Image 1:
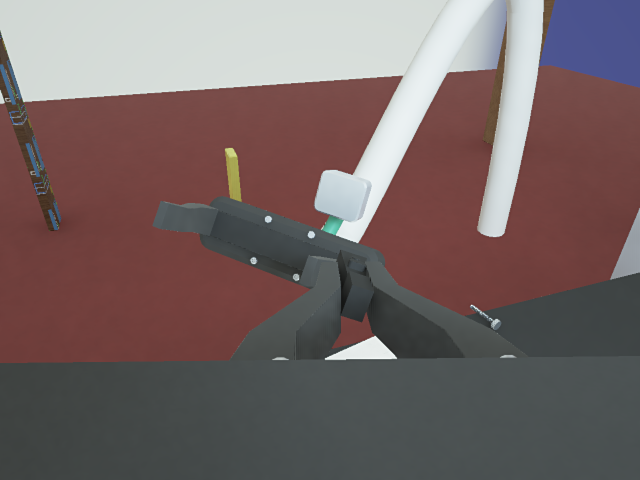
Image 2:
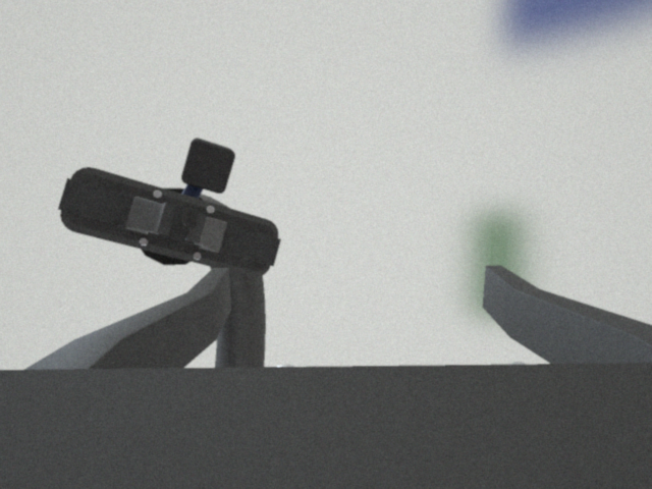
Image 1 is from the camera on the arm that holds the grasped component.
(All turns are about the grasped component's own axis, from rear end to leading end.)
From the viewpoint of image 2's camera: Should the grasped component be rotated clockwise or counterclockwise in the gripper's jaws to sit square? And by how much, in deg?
19° clockwise

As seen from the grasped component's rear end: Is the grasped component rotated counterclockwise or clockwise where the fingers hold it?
Clockwise
